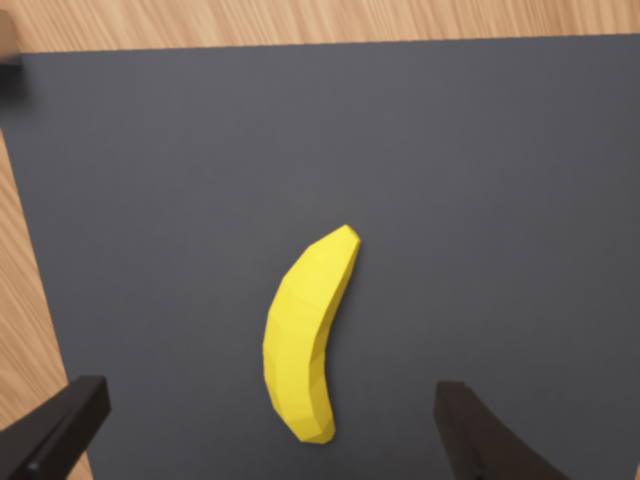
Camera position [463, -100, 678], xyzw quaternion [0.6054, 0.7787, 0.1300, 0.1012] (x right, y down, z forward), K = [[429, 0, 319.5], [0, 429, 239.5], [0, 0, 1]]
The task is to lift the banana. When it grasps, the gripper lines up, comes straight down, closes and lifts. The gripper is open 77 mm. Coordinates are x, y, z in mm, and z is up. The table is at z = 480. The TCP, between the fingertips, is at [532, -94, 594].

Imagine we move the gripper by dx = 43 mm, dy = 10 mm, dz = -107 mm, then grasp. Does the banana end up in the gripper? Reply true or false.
true
